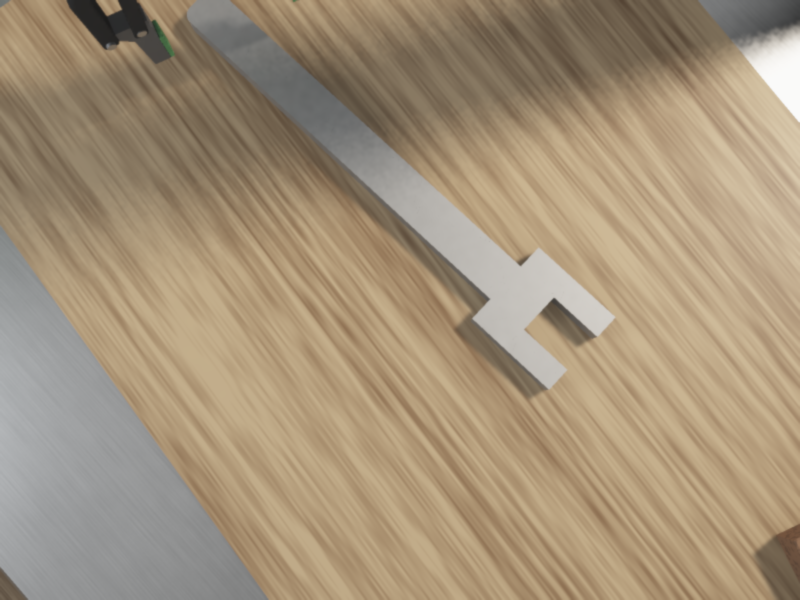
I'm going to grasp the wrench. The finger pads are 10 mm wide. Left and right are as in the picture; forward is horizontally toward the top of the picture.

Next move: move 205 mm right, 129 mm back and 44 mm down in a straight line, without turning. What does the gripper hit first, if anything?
The wrench
